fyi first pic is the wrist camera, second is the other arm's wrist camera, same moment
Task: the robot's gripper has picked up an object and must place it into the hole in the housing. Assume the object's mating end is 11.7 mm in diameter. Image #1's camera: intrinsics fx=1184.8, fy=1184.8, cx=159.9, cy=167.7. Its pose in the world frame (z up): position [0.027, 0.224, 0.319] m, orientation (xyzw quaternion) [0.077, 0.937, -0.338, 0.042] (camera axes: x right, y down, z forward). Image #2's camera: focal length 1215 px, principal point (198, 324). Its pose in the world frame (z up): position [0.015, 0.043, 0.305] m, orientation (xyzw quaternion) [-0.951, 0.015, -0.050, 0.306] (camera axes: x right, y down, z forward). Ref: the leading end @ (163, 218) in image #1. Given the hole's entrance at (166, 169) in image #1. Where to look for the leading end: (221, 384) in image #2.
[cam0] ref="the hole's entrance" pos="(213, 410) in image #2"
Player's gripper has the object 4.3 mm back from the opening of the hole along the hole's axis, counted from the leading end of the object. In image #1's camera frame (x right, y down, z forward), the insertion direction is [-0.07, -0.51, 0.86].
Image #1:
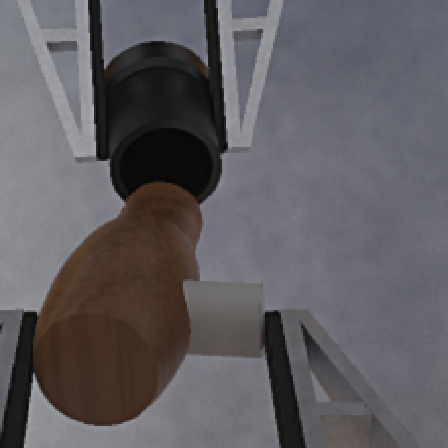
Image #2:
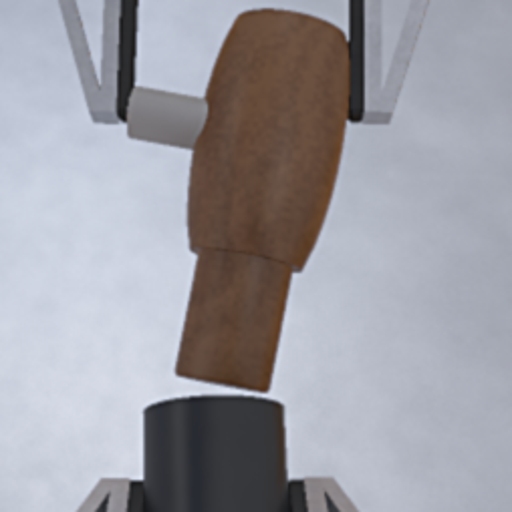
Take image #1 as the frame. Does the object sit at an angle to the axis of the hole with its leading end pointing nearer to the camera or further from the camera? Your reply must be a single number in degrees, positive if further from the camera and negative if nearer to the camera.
+13
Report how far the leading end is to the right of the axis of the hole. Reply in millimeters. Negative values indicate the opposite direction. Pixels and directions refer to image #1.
-1.4
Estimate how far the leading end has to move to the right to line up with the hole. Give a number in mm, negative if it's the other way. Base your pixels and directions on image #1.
+1.4
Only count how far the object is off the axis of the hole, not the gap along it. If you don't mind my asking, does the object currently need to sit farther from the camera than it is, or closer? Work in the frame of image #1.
closer
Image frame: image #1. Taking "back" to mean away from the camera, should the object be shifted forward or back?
forward
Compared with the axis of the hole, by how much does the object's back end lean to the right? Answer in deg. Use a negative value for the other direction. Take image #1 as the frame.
-12
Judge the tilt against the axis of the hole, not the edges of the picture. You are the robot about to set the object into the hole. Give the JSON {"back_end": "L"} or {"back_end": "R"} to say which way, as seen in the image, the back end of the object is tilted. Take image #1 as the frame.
{"back_end": "L"}
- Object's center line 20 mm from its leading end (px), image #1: (137, 277)
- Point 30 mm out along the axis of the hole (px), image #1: (183, 295)
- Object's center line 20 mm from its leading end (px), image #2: (253, 222)
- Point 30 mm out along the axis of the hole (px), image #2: (206, 168)
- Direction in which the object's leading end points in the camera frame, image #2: [-0.19, 0.98, -0.07]
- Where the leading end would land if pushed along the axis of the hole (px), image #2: (222, 420)
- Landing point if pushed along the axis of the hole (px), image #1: (161, 202)
